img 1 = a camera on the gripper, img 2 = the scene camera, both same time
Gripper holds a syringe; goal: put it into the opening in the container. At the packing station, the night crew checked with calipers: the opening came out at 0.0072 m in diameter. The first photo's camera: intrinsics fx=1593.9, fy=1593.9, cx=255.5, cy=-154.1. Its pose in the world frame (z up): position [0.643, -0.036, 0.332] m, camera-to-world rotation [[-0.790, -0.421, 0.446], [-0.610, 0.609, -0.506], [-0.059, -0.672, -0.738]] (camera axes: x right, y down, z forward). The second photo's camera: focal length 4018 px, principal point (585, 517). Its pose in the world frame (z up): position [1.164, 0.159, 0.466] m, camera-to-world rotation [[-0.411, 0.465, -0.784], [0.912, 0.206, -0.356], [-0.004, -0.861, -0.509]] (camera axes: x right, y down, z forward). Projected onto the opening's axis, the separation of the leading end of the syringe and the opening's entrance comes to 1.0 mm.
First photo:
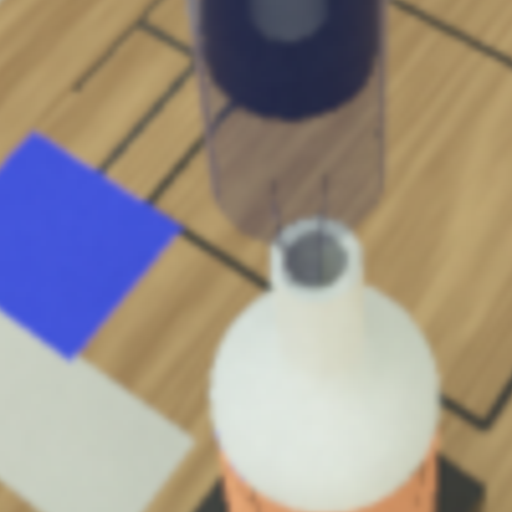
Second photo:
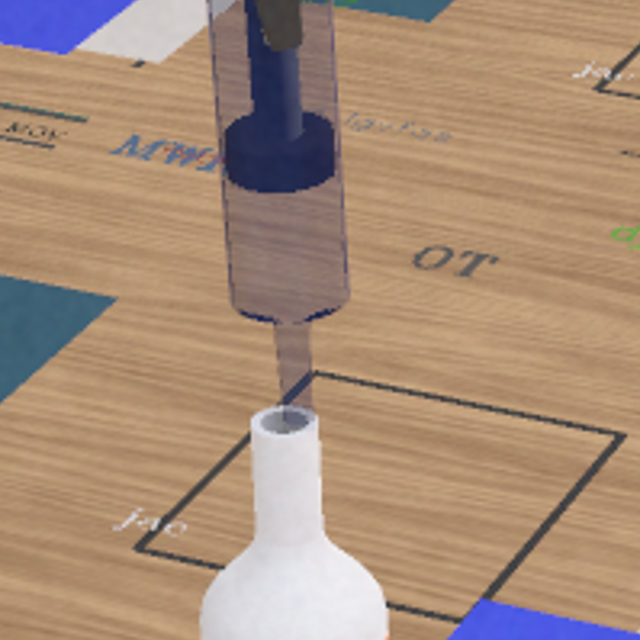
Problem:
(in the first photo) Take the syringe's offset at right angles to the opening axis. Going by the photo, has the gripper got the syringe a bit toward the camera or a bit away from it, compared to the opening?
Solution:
A bit toward the camera, 2 mm.
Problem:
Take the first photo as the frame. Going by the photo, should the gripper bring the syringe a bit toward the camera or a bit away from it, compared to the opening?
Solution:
A bit away from the camera, 2 mm.
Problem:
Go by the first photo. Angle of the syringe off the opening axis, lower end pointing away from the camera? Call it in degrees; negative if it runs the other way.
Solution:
-1
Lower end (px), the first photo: (303, 271)
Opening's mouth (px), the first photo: (316, 259)
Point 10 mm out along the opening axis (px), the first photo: (313, 214)
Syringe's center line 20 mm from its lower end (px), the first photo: (297, 174)
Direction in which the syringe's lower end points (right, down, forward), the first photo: [0.05, 0.69, 0.73]
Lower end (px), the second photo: (298, 419)
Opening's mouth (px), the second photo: (284, 422)
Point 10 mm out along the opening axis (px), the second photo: (281, 364)
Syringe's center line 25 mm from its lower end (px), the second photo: (288, 271)
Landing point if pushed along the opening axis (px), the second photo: (298, 425)
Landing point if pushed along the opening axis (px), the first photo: (303, 275)
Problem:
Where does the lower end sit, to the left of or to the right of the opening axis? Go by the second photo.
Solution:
Right
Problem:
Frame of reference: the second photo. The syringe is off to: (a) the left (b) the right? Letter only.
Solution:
b
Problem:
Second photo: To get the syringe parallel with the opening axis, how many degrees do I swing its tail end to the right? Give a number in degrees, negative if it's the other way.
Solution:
+1
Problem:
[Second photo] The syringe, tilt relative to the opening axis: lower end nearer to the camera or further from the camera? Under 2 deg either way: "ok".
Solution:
ok
